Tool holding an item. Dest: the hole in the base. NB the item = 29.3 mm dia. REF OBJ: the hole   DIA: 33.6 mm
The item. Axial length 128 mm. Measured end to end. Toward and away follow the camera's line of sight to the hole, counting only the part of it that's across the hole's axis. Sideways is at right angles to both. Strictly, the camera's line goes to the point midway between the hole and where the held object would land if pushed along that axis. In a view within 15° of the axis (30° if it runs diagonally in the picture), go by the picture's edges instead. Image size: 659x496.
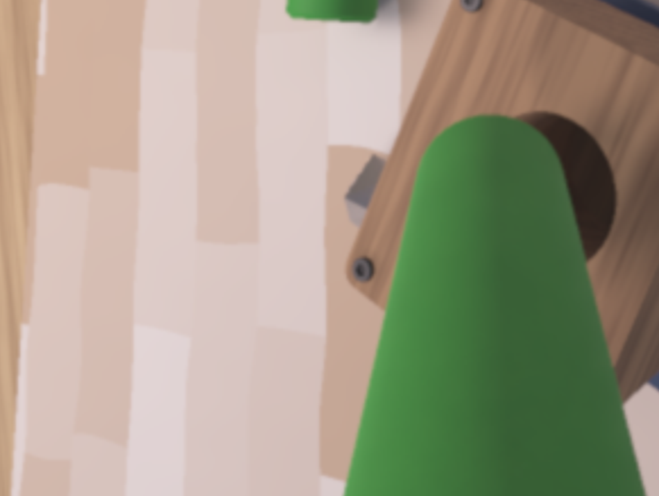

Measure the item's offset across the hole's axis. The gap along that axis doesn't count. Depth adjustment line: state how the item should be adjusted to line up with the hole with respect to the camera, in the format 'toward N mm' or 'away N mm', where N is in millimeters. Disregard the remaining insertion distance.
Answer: toward 2.1 mm
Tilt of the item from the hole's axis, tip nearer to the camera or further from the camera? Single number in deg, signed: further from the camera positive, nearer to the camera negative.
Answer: 25
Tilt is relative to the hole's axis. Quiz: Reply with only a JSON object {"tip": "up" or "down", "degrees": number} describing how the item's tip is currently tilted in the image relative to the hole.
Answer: {"tip": "up", "degrees": 19}
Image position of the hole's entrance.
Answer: (542, 191)
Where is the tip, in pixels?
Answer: (489, 183)
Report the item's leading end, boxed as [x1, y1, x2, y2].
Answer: [426, 121, 553, 246]
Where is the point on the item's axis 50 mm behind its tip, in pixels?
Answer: (491, 301)
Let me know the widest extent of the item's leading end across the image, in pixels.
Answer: 127 px
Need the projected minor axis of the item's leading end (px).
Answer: 124 px
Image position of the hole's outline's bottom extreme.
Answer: (565, 272)
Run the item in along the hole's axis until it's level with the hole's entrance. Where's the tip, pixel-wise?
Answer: (529, 173)
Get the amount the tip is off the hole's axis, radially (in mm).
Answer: 4.7 mm
